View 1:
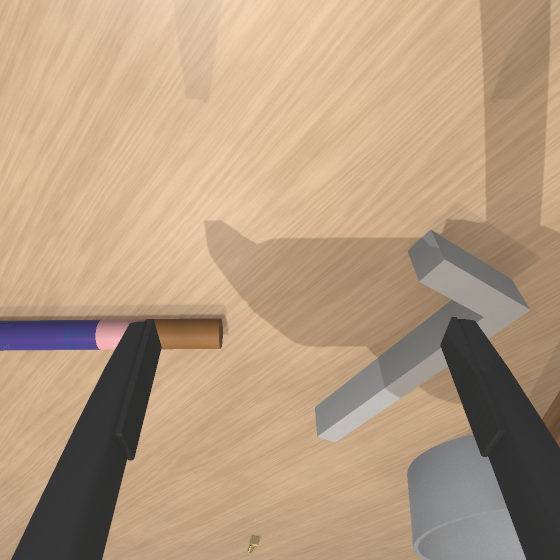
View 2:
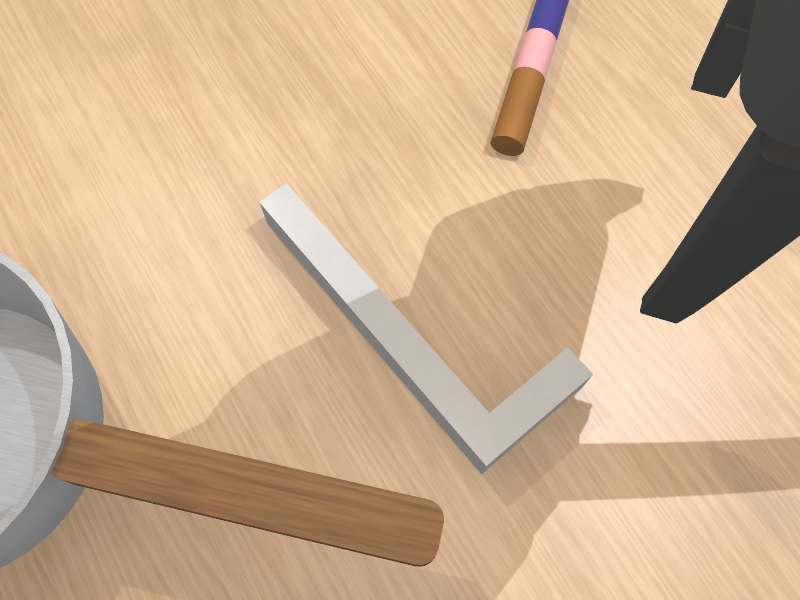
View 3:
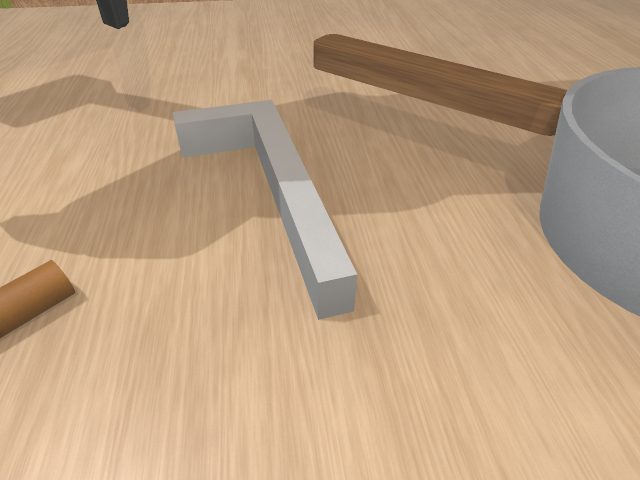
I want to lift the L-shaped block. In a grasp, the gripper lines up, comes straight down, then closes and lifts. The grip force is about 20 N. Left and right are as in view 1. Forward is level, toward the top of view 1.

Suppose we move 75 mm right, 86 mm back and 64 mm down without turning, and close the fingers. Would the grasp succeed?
Yes.

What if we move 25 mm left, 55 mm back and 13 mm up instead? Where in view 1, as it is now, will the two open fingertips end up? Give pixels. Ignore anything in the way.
(112, 454) and (352, 452)

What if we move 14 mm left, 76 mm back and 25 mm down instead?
(169, 398) and (358, 397)

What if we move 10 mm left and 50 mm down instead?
(157, 238) and (382, 236)
